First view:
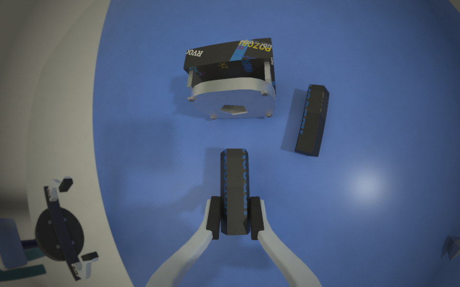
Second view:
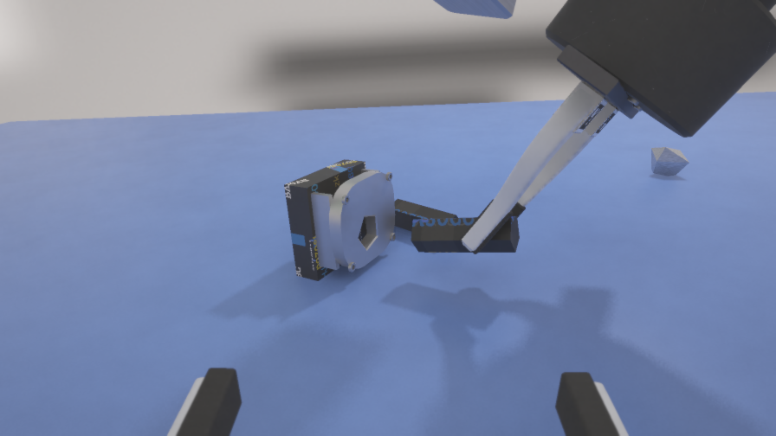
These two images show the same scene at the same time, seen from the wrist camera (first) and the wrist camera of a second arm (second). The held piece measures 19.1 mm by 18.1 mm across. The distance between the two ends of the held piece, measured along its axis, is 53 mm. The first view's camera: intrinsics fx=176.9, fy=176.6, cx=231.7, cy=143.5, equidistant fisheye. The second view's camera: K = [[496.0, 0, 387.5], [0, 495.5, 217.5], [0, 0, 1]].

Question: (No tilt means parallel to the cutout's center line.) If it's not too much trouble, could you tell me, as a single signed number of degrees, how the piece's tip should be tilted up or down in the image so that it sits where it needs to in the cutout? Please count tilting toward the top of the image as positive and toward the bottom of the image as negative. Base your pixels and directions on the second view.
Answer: +10°
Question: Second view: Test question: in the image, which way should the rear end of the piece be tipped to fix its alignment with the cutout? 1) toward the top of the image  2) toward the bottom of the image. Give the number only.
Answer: 2
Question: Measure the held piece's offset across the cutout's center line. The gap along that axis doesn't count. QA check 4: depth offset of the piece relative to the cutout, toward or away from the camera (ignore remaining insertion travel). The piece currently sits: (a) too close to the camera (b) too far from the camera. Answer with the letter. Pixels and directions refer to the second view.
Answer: b
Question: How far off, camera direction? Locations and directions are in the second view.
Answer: 1 mm too far from the camera.
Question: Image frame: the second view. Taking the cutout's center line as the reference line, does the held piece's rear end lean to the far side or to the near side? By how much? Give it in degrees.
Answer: Far side, 1°
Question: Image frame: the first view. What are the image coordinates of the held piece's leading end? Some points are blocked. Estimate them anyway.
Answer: (234, 152)
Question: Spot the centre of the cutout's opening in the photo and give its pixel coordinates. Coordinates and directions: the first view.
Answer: (233, 110)
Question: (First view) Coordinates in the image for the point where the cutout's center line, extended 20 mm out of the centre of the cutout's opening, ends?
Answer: (232, 137)
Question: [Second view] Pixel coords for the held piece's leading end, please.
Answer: (418, 234)
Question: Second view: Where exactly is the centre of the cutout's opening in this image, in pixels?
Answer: (369, 231)
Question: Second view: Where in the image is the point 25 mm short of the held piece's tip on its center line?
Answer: (461, 233)
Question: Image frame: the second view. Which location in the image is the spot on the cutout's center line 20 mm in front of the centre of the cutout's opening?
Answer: (399, 236)
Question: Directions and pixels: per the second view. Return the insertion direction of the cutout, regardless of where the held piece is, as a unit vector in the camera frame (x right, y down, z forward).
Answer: [-0.86, -0.14, 0.49]
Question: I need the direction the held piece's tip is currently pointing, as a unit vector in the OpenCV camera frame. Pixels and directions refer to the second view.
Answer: [-0.88, 0.03, 0.47]
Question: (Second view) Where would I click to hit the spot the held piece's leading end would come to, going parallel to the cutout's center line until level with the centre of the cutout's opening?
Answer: (371, 225)
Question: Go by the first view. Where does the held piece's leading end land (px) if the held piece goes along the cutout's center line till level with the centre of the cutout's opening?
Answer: (236, 108)
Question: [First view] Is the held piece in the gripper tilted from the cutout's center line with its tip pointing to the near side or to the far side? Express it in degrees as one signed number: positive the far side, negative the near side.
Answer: +9
